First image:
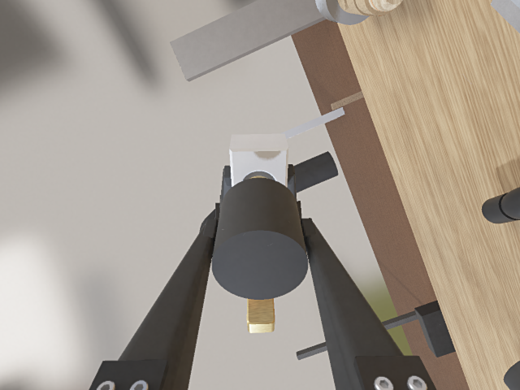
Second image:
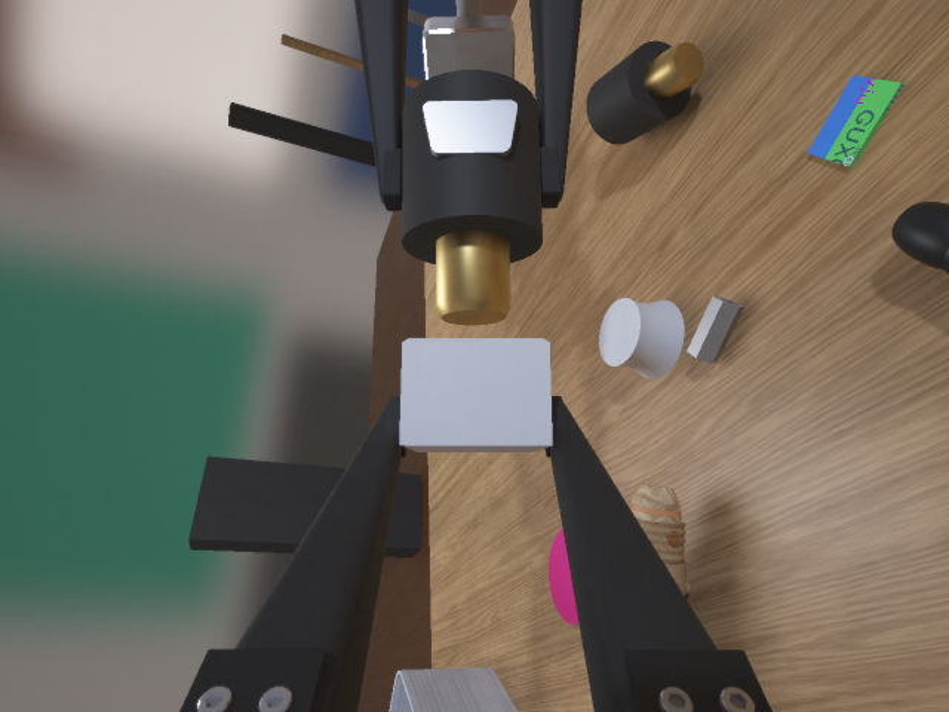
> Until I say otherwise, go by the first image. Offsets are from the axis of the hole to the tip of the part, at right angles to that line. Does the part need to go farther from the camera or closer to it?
Farther from the camera, by 5.6 mm.

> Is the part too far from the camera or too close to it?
Too close to the camera, by 5.6 mm.

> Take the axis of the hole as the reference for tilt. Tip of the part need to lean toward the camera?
No
